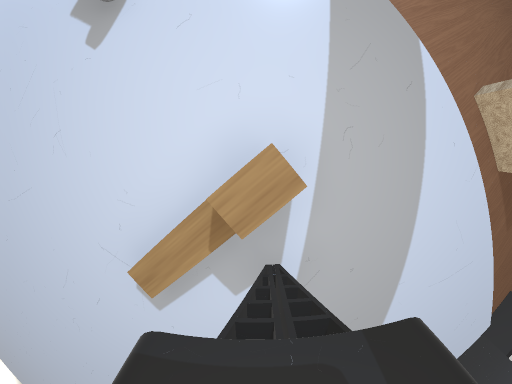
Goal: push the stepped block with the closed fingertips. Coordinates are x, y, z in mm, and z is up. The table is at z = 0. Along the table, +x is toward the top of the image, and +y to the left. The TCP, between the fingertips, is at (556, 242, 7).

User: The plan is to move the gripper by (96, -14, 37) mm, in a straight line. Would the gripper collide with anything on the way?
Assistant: Yes

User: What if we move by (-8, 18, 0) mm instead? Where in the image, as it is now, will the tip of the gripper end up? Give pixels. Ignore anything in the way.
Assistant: (247, 281)

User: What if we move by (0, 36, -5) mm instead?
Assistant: (222, 267)
